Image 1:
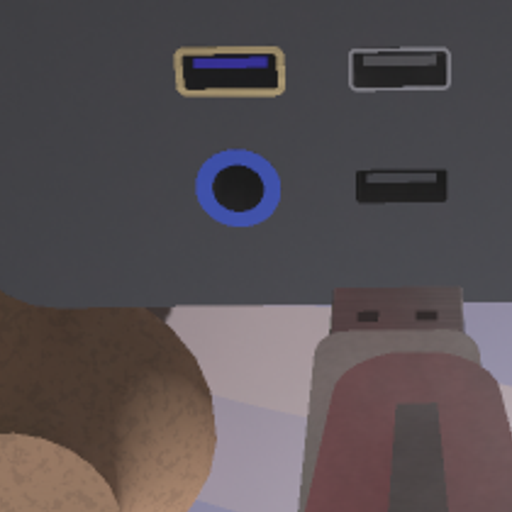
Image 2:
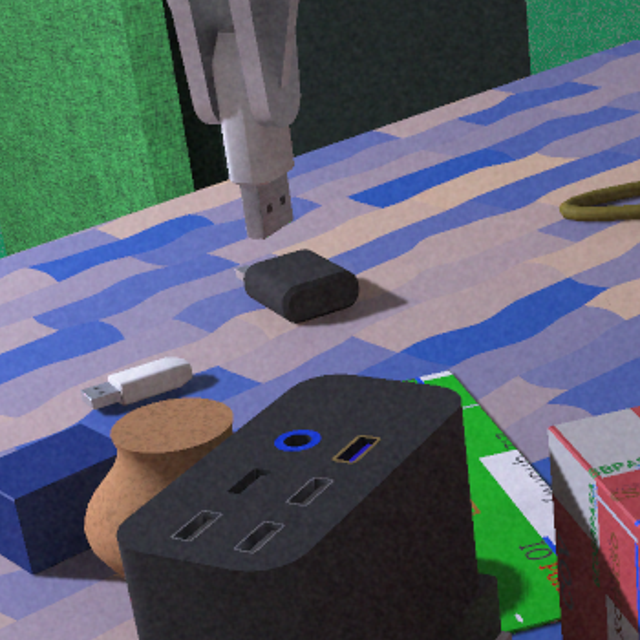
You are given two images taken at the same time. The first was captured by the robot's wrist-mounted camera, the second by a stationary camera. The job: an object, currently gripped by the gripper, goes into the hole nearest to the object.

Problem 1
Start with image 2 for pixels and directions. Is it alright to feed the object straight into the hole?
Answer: Yes. It's lined up and straight, so slide it straight in.
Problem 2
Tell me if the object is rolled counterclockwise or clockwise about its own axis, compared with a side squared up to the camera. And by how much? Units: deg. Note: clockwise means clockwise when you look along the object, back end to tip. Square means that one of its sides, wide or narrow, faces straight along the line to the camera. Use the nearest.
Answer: 35° clockwise
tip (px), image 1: [397, 306]
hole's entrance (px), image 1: [399, 69]
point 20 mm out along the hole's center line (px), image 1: [399, 127]
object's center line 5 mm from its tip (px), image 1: [397, 333]
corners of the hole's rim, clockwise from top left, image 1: [351, 52], [447, 50], [447, 86], [352, 87]
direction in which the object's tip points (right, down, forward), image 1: [-0.01, -0.45, 0.89]
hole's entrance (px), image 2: [310, 491]
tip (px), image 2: [271, 229]
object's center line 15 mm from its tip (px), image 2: [260, 161]
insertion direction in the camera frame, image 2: [0.10, 0.87, 0.49]
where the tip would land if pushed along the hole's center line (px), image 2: [310, 491]
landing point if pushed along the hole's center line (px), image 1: [399, 69]
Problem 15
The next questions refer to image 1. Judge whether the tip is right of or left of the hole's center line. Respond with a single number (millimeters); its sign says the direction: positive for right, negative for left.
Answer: 0.0
